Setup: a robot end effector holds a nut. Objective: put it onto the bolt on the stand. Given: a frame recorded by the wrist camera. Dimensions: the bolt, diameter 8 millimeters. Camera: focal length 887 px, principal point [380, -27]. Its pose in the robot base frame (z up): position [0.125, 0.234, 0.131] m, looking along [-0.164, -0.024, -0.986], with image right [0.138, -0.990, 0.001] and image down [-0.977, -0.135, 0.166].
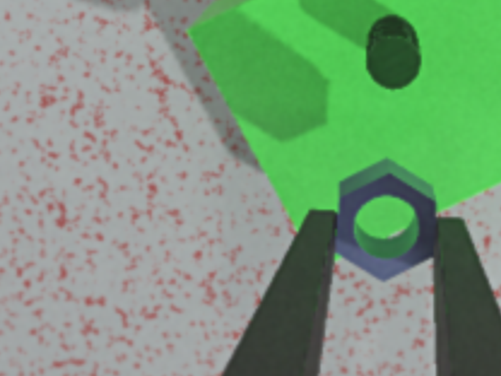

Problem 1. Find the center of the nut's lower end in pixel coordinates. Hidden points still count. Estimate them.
[384, 208]
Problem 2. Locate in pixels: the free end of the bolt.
[393, 63]
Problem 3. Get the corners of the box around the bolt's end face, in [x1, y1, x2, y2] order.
[366, 36, 421, 89]
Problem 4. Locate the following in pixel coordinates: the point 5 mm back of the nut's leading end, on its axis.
[385, 222]
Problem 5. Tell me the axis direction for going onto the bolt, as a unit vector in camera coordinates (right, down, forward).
[0.00, -0.17, 0.99]
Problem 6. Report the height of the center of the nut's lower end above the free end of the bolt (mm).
5.1 mm
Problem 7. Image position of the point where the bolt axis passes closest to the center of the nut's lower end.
[394, 73]
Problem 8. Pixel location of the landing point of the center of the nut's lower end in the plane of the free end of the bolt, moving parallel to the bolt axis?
[383, 193]
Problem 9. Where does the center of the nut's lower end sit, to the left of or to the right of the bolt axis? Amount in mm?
left, 2.0 mm
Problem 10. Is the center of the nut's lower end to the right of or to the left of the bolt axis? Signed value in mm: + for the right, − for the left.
-2.0
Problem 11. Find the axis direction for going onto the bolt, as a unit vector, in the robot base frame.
[0.00, 0.00, -1.00]
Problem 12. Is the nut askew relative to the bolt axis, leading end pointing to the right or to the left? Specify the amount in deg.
left, 2 degrees
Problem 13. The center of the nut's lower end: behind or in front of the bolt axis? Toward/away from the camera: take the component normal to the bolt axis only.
behind
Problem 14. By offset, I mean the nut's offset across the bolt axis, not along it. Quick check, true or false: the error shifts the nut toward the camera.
False
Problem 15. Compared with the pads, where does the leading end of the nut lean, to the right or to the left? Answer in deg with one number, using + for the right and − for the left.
-4
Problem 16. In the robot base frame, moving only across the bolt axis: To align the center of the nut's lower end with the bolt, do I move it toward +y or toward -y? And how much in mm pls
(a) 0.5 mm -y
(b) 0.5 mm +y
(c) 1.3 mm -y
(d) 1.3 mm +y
d
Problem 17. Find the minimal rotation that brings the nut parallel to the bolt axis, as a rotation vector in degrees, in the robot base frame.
[-2, -4, 0]
